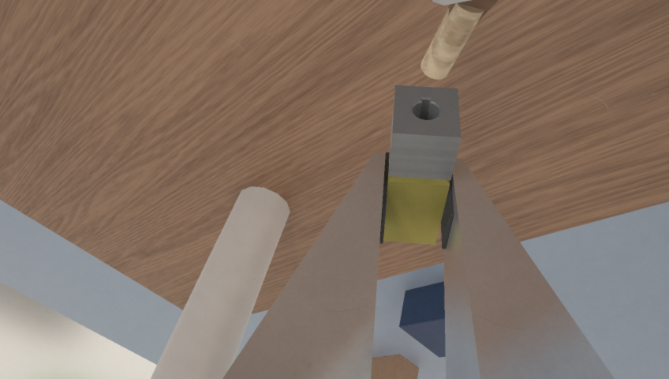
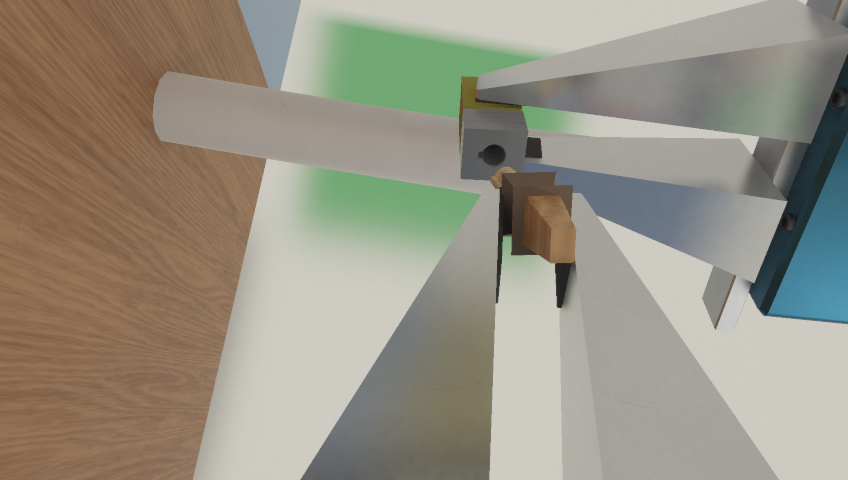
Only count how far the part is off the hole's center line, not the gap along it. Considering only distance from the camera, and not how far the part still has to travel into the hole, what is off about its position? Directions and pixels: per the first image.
It is too close to the camera

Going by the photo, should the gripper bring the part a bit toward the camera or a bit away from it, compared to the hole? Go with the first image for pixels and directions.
A bit away from the camera, 2 mm.

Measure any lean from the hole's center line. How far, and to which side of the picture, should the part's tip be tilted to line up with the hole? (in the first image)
16° to the right

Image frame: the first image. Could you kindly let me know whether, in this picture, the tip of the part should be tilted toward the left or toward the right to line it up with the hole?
The tip should be tilted toward the right.

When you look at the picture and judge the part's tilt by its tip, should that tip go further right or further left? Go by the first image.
The tip should go further right.

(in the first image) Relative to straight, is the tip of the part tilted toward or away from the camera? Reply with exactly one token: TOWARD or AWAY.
AWAY

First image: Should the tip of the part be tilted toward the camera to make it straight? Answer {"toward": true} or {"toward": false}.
{"toward": true}

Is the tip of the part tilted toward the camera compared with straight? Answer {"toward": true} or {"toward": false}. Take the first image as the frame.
{"toward": false}
